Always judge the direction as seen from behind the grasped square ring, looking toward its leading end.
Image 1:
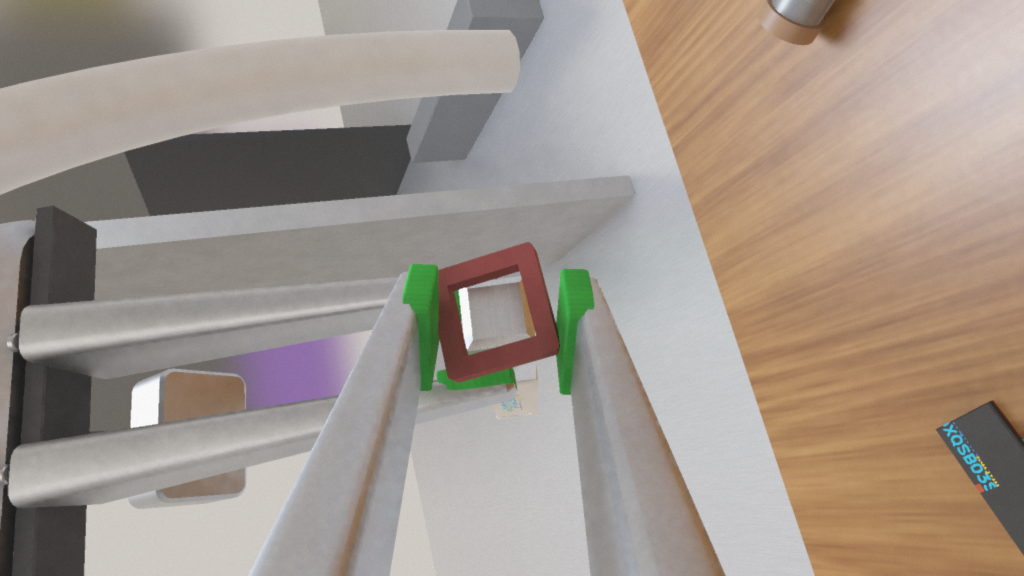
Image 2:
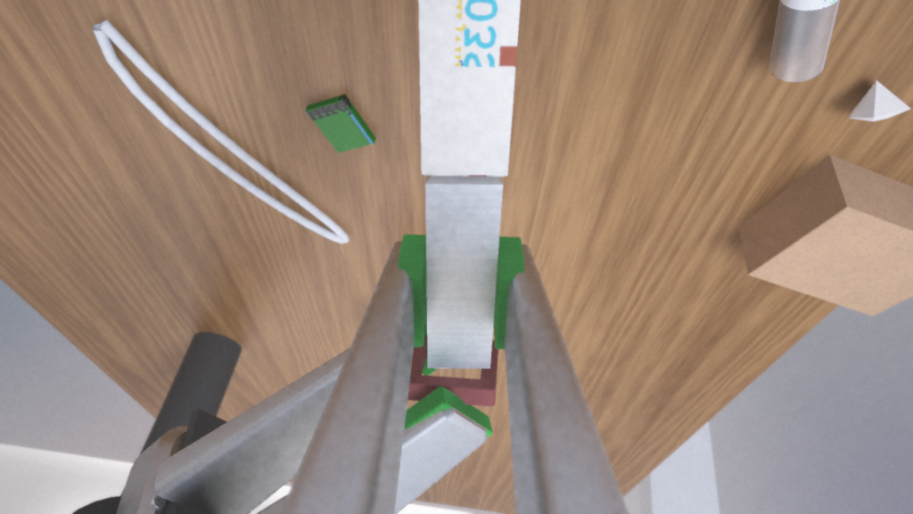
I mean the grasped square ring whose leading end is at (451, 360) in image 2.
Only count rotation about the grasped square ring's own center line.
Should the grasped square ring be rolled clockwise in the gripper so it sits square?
yes
